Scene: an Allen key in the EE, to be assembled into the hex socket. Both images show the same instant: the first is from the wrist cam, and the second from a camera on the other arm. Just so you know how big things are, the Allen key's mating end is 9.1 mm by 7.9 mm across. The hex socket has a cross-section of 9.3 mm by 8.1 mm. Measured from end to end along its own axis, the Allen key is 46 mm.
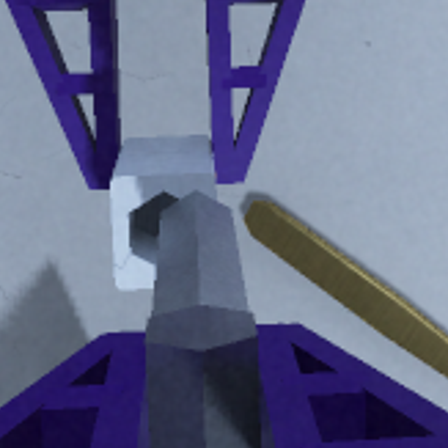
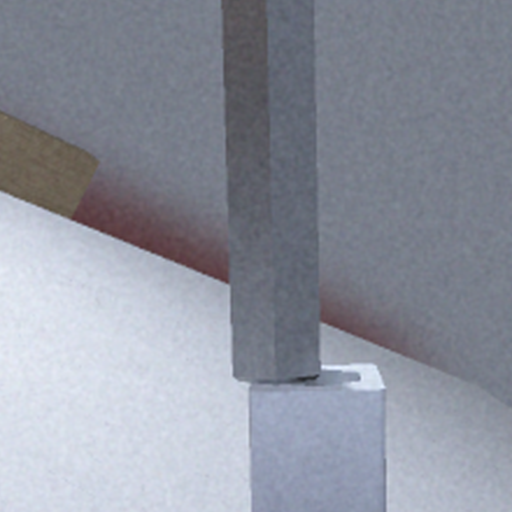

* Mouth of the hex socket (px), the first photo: (165, 231)
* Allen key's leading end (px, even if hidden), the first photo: (196, 228)
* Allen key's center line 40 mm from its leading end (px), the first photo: (202, 376)
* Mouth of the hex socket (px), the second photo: (316, 377)
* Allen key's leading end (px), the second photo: (277, 376)
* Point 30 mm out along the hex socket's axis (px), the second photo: (310, 44)
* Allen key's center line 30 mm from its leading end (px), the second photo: (270, 42)
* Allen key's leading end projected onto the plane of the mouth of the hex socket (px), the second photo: (277, 378)
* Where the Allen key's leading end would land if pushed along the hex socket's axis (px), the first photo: (196, 228)
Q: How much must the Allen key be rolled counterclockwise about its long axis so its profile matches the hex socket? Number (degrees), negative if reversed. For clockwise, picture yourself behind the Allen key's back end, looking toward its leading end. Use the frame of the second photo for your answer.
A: 0
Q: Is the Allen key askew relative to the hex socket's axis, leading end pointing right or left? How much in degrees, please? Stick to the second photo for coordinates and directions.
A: 0°
